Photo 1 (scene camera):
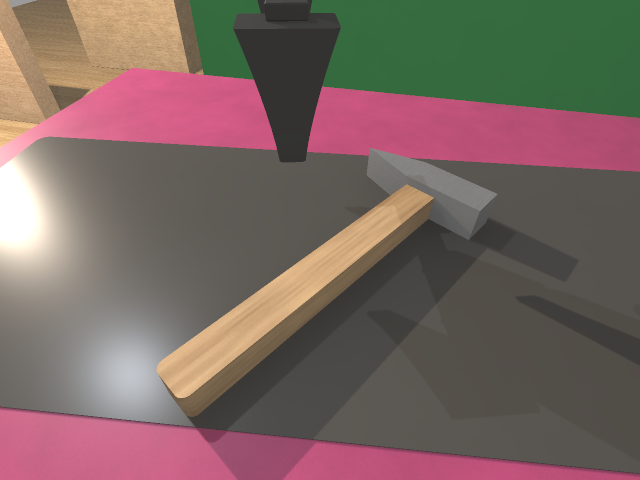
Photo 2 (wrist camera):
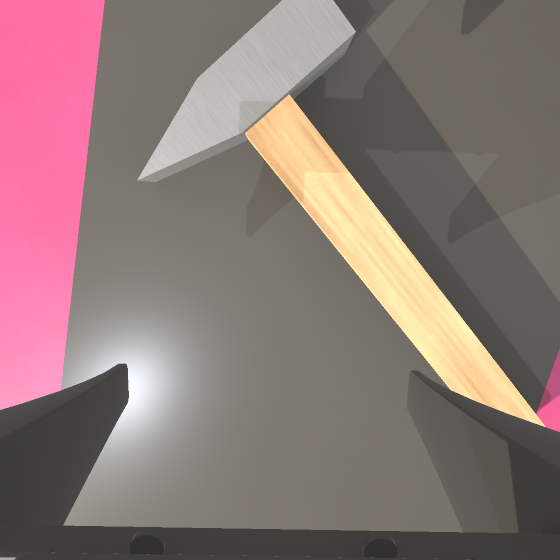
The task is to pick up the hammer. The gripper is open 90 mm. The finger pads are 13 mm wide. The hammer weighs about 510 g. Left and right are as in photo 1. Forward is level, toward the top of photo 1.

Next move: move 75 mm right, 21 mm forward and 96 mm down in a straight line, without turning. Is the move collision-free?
No
